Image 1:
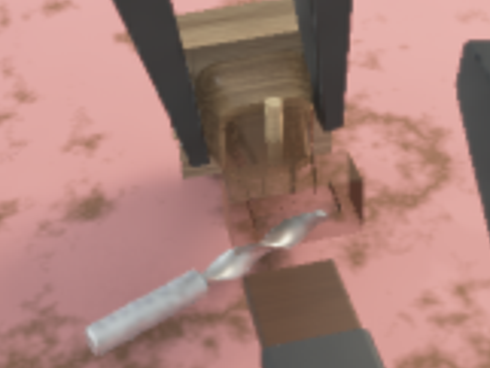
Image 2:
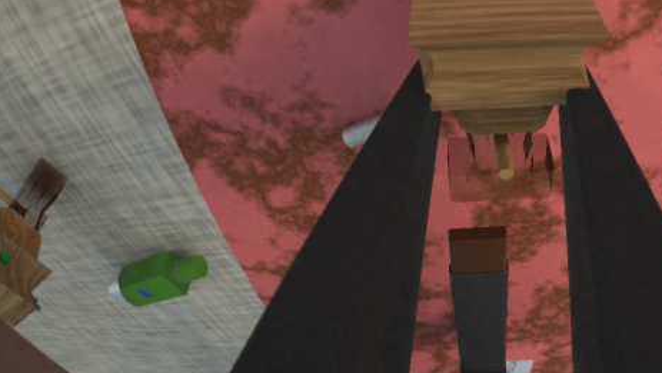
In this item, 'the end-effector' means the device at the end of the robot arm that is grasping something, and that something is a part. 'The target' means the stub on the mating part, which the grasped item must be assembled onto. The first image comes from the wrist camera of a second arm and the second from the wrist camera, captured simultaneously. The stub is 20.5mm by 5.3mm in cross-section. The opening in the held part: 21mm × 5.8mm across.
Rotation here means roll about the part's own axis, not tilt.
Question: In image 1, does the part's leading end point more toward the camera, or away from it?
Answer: toward
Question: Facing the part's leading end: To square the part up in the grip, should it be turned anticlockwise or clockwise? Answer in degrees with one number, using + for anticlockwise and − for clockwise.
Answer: 6
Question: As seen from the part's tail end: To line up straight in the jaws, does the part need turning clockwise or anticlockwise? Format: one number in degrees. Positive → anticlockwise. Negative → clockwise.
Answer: -6
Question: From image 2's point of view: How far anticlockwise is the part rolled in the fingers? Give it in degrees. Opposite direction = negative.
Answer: 6
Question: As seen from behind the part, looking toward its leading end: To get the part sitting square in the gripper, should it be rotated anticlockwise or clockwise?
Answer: clockwise
